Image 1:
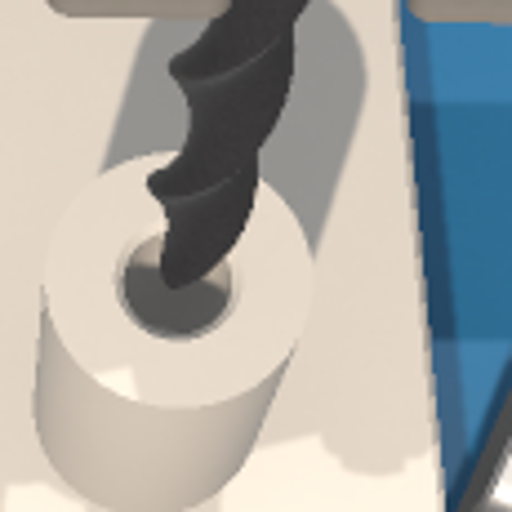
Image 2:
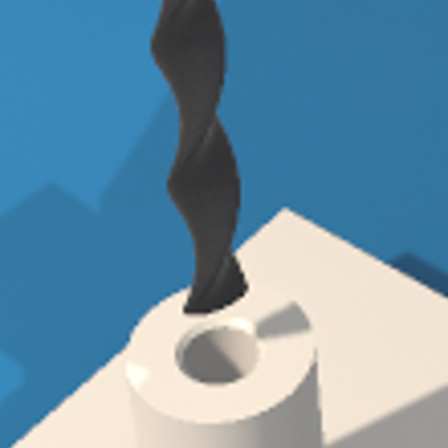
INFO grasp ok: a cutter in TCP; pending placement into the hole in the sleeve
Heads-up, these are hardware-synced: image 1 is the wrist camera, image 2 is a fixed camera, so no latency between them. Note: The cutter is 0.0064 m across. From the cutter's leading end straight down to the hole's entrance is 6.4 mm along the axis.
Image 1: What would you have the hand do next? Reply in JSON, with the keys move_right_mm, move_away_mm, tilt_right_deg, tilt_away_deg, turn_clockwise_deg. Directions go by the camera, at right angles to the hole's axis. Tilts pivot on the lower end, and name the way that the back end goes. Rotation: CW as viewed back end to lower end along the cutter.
{"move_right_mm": 0.0, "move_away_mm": -0.1, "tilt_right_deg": 0, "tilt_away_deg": 0, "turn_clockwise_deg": 0}
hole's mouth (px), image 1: (178, 278)
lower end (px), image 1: (187, 242)
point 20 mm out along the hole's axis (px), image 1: (208, 158)
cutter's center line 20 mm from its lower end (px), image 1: (220, 110)
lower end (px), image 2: (215, 299)
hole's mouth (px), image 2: (220, 350)
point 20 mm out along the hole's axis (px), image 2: (202, 187)
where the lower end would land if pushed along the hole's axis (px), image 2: (221, 350)
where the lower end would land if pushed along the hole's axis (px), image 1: (178, 277)

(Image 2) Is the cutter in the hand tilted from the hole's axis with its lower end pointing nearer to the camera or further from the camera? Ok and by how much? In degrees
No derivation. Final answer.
0°

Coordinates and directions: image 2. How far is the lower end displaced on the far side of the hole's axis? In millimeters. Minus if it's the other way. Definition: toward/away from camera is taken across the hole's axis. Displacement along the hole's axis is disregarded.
0
